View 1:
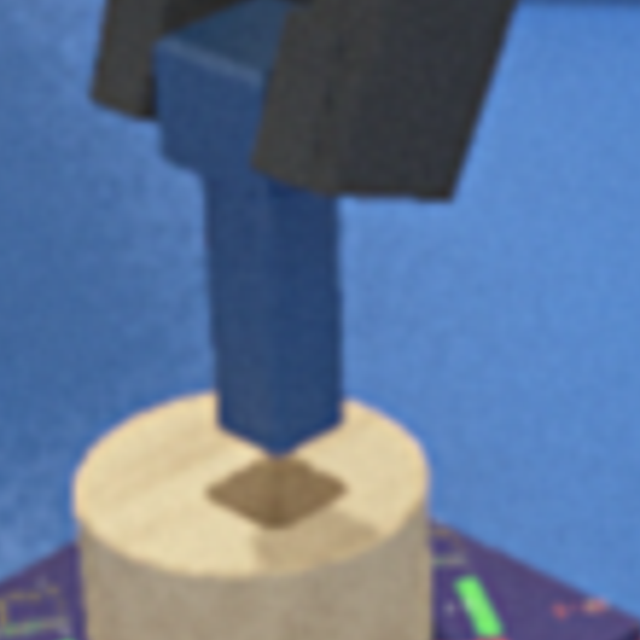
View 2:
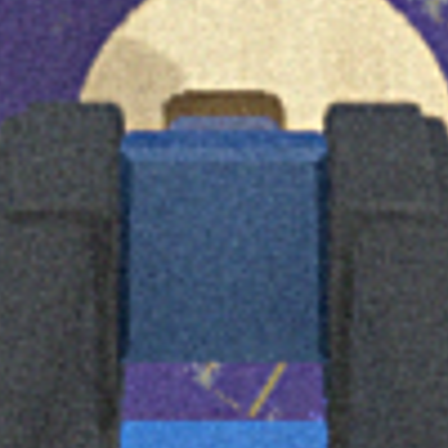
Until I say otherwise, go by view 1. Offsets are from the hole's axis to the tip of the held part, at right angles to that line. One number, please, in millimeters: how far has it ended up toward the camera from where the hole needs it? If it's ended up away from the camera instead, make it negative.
-0.8 mm
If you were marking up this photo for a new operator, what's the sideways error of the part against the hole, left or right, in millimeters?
Right, 0.8 mm
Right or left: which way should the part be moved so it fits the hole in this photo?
left
